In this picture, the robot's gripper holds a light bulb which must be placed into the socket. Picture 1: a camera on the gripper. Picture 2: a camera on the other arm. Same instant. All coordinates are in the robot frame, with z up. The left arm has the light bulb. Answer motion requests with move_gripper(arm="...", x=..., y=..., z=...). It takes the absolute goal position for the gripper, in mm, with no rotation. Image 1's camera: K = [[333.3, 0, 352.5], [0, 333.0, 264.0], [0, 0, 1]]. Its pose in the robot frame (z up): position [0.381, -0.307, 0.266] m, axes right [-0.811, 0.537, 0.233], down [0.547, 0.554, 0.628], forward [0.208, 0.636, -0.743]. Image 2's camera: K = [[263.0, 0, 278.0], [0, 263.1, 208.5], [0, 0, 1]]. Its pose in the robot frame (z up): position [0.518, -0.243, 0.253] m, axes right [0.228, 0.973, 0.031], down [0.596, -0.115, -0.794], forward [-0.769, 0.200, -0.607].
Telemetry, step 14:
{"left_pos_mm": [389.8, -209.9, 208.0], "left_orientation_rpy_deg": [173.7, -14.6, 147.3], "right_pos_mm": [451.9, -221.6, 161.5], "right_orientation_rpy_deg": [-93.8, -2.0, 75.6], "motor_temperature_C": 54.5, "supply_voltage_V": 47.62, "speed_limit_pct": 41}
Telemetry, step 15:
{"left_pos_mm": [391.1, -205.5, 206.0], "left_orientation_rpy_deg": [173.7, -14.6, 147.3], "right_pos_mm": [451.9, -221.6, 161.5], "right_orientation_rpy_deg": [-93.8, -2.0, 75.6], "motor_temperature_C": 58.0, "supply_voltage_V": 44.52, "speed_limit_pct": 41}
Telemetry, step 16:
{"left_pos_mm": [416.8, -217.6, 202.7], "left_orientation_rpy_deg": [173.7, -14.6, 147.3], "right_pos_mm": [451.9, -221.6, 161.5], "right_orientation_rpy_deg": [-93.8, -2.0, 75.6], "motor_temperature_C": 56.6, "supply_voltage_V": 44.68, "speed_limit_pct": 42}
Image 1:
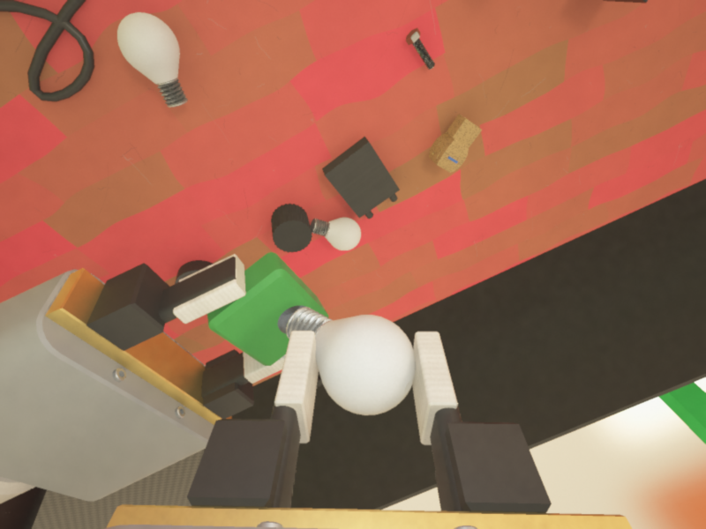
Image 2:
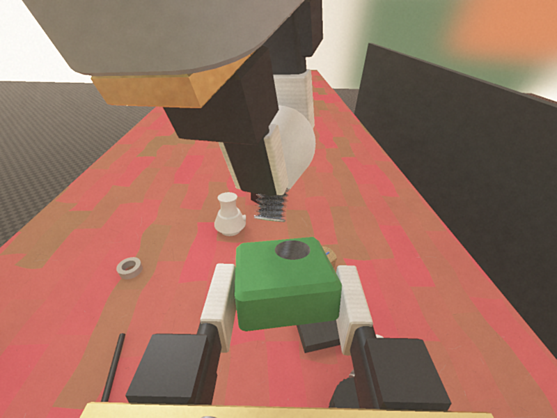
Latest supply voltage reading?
44.68 V
